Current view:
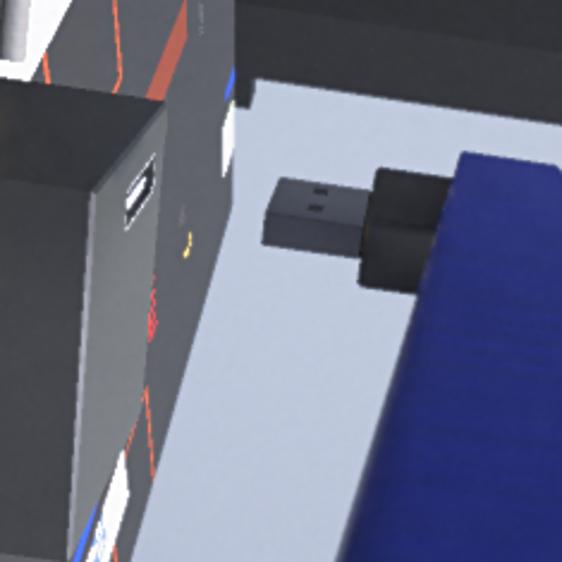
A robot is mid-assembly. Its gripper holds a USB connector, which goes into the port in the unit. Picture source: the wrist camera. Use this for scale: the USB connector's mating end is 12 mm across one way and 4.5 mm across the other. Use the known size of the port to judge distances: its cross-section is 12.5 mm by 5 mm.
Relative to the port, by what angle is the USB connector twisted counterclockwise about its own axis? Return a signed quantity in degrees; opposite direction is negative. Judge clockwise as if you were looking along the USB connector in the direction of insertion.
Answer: 0
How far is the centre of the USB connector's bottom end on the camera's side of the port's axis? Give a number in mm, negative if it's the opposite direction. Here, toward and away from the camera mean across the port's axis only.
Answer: 0.1
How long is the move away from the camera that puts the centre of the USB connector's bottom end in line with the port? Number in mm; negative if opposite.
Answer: 0.1
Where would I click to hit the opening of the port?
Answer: (140, 190)
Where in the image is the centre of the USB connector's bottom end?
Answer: (270, 209)
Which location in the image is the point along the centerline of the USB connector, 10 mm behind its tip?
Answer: (350, 221)
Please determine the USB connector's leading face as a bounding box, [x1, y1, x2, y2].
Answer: [260, 175, 279, 246]
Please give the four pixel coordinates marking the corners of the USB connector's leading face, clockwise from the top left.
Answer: (279, 175), (275, 207), (260, 246), (264, 212)
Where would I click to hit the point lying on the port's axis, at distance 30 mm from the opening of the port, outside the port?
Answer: (382, 226)
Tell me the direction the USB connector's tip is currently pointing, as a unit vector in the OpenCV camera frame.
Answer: [-0.99, -0.15, -0.05]
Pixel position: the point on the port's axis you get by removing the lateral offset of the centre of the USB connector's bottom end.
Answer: (270, 209)
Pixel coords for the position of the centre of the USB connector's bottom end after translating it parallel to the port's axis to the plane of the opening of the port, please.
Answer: (140, 190)
